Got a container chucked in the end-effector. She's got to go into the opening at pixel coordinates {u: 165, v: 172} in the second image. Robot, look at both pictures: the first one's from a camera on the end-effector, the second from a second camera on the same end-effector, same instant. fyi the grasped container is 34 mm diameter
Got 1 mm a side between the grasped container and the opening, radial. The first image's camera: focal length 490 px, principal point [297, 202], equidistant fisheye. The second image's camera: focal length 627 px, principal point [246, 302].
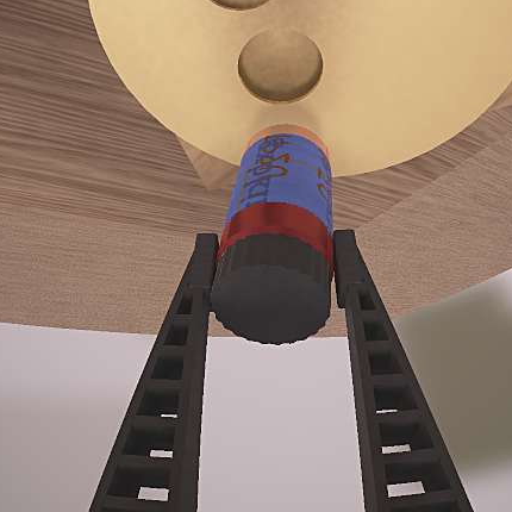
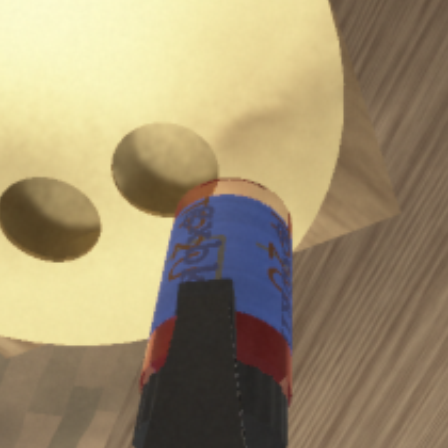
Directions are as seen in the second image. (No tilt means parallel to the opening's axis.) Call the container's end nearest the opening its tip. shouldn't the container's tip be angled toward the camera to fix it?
no
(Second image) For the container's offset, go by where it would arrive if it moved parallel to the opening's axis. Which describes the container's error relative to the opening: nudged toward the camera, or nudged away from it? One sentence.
It's nudged toward the camera.
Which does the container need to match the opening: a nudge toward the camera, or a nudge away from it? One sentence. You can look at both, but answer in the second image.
It needs a nudge away from the camera.
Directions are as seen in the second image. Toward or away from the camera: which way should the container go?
Away from the camera
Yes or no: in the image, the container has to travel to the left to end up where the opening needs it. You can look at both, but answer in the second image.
Yes
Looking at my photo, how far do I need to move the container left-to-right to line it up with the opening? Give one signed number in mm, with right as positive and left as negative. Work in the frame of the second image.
-22 mm
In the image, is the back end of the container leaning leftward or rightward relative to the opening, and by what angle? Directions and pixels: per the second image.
Leftward, 5°
